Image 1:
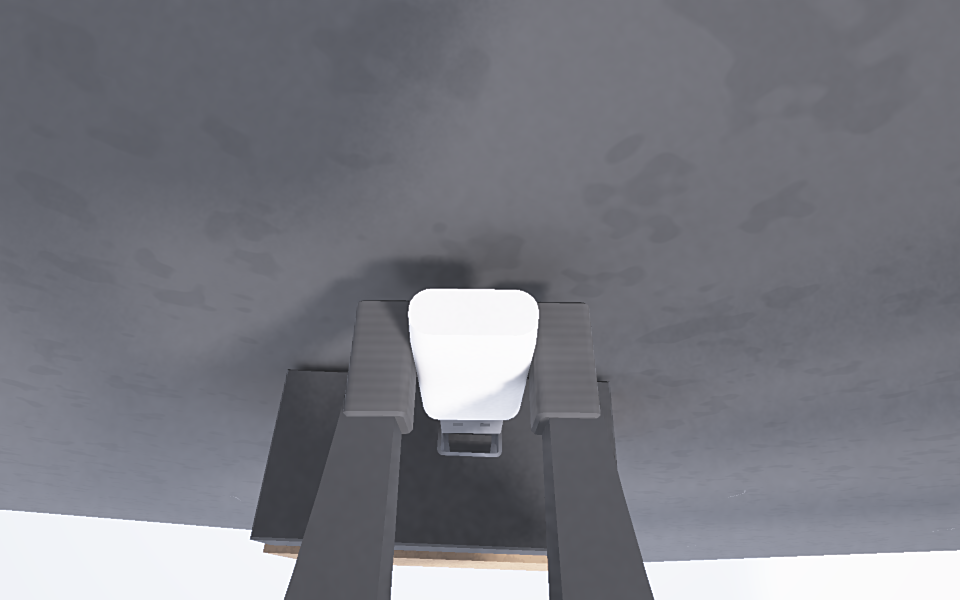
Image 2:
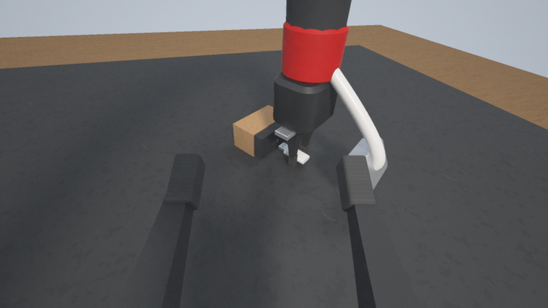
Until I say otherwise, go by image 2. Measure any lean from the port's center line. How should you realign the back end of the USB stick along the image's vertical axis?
Tilt it up

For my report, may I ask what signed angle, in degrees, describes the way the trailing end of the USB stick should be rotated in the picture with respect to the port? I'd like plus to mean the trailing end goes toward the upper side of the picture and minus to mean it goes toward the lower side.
+2°

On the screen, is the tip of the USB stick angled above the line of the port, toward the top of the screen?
Yes

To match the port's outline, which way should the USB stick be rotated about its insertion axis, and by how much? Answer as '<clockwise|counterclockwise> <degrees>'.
clockwise 2

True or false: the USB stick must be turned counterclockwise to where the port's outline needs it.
False

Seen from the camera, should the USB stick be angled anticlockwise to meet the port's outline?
No

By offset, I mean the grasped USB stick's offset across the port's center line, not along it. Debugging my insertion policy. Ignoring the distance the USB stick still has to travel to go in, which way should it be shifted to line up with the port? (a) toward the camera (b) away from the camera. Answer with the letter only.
a

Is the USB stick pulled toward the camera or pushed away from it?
pushed

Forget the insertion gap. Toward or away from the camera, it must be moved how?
Toward the camera

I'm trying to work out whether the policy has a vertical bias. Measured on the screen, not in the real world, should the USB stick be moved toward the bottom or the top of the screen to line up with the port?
Top

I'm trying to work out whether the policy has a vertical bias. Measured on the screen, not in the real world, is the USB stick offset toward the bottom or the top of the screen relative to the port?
Bottom

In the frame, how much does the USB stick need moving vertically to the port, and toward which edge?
1.0 mm, toward the top edge
